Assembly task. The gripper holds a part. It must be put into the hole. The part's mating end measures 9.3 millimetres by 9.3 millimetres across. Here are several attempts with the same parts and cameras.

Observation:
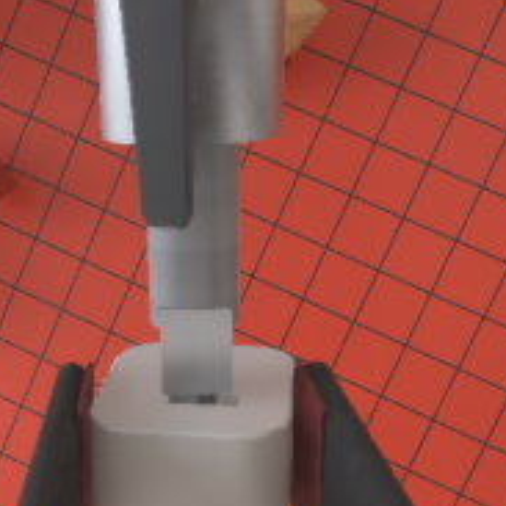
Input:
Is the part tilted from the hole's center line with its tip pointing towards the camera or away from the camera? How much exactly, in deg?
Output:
0°
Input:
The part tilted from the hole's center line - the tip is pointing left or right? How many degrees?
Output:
0°
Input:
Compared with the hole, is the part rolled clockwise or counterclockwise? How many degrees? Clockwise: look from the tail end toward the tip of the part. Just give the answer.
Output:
Counterclockwise, 9°
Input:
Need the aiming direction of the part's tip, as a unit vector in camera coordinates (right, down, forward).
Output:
[0.03, 0.90, 0.43]
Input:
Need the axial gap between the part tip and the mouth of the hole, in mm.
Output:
1.3 mm

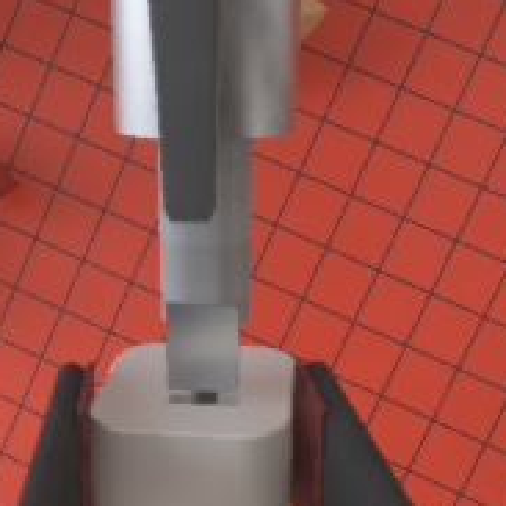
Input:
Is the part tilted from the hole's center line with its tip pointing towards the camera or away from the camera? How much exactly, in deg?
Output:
0°
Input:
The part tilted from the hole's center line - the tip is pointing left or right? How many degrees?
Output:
0°
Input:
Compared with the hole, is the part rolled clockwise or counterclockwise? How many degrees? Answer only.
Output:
0°
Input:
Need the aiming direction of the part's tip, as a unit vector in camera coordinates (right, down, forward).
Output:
[0.02, 0.91, 0.42]
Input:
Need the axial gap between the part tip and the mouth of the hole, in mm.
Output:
1.8 mm

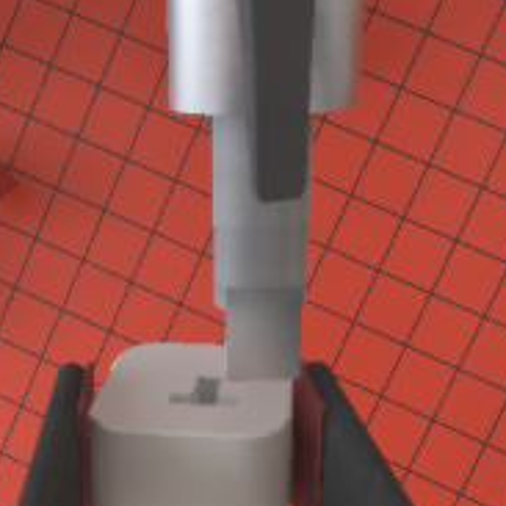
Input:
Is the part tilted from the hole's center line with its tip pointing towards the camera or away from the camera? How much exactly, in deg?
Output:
0°
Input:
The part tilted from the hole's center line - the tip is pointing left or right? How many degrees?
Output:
0°
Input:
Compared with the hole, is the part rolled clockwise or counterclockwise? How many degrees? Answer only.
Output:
Counterclockwise, 11°
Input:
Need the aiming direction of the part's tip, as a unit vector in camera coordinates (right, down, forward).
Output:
[0.02, 0.91, 0.42]
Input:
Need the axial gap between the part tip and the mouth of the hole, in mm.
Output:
5.0 mm

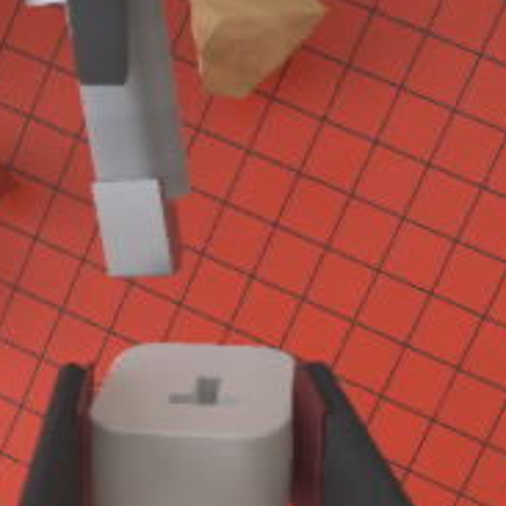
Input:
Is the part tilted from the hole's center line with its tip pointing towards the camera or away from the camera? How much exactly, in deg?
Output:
Towards, 1°
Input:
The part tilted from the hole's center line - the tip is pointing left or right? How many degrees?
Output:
Right, 8°
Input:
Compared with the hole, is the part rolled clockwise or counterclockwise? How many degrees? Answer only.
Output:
Clockwise, 18°
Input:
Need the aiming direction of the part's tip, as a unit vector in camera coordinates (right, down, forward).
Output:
[0.15, 0.90, 0.40]
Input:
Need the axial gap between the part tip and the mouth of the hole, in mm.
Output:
17.8 mm

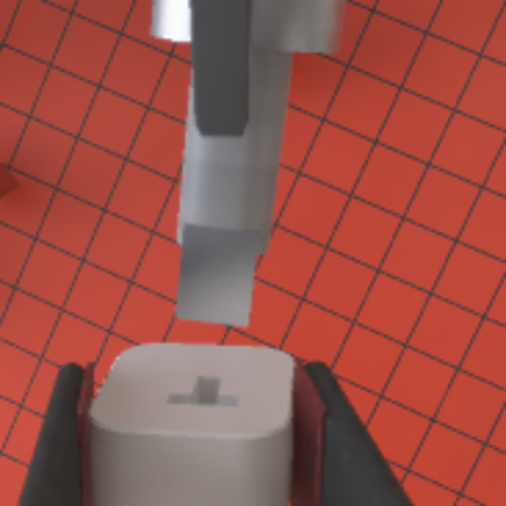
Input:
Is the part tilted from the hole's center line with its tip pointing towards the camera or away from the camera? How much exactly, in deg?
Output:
Towards, 2°
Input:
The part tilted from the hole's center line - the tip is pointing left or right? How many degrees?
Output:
Left, 6°
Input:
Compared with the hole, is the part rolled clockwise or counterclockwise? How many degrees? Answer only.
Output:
0°
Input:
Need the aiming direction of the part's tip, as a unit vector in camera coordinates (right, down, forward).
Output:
[-0.08, 0.91, 0.40]
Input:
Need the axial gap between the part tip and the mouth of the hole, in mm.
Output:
11.8 mm

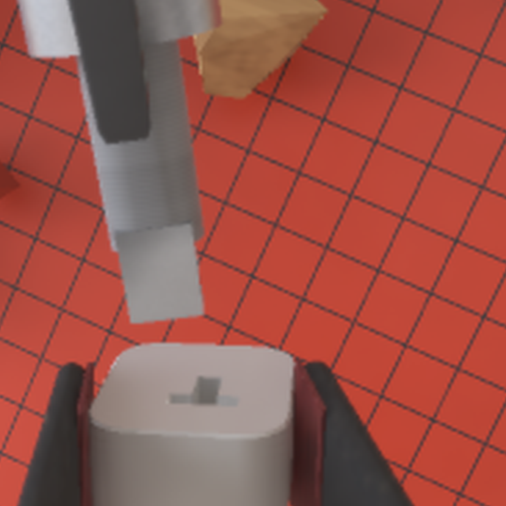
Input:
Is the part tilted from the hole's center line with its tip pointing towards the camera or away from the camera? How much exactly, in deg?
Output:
Away, 5°
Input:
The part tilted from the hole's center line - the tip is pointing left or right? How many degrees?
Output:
Right, 7°
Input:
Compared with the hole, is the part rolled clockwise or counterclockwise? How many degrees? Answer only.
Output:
Counterclockwise, 7°
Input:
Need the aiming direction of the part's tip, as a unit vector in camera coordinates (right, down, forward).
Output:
[0.15, 0.86, 0.49]
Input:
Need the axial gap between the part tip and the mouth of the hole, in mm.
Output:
13.2 mm

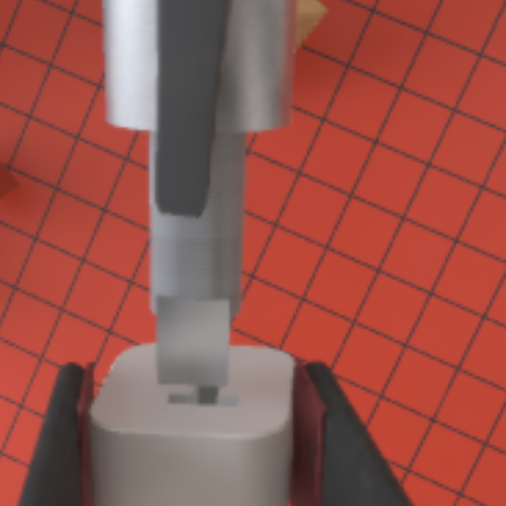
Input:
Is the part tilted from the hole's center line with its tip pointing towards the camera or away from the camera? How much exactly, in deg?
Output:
Away, 2°
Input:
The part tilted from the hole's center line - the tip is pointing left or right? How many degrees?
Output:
Left, 1°
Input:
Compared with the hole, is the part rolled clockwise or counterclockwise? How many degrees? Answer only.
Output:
Counterclockwise, 3°
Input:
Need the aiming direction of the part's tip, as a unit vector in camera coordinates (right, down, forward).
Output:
[0.00, 0.89, 0.46]
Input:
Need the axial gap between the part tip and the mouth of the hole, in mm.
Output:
3.2 mm

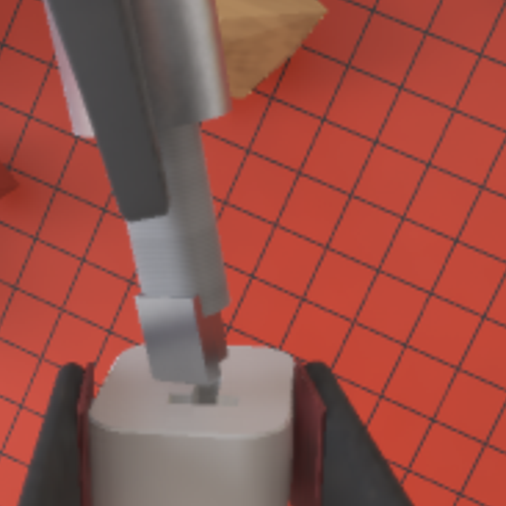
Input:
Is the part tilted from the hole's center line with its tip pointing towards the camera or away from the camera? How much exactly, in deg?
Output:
0°
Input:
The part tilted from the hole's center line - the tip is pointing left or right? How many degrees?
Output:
Right, 10°
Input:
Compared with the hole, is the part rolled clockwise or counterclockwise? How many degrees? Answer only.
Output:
Clockwise, 27°
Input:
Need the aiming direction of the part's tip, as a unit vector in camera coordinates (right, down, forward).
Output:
[0.19, 0.89, 0.41]
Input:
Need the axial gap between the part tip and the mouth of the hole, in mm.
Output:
3.6 mm
